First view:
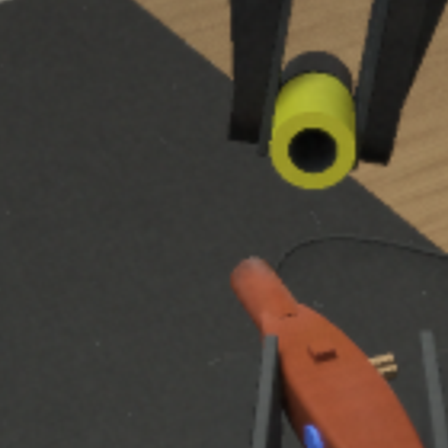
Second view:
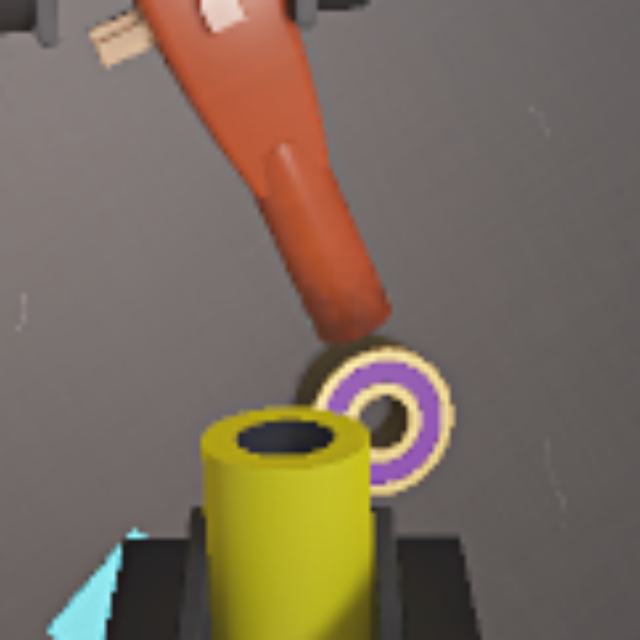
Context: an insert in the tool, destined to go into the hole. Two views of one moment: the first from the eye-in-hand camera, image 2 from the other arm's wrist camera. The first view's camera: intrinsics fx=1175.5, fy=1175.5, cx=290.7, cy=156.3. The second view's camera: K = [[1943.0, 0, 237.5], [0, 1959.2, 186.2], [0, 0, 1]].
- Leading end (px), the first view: (251, 277)
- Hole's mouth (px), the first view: (313, 150)
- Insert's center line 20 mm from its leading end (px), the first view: (302, 352)
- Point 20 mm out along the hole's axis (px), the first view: (309, 224)
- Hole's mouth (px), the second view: (285, 437)
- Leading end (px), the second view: (355, 323)
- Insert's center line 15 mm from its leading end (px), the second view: (276, 146)
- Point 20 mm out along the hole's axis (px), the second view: (274, 135)
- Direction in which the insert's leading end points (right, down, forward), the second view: [0.40, 0.86, 0.31]
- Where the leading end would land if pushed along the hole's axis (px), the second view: (355, 339)
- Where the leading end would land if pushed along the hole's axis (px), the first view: (251, 272)
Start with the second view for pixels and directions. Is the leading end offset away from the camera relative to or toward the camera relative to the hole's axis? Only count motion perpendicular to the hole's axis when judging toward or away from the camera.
Away
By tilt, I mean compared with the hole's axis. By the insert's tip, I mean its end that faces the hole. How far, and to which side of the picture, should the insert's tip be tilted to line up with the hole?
21° to the left
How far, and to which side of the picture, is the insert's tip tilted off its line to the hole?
21° to the right
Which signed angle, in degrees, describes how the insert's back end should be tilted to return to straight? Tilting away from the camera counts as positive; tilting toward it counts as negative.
+6°
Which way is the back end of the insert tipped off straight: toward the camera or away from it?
The back end is tipped toward the camera.
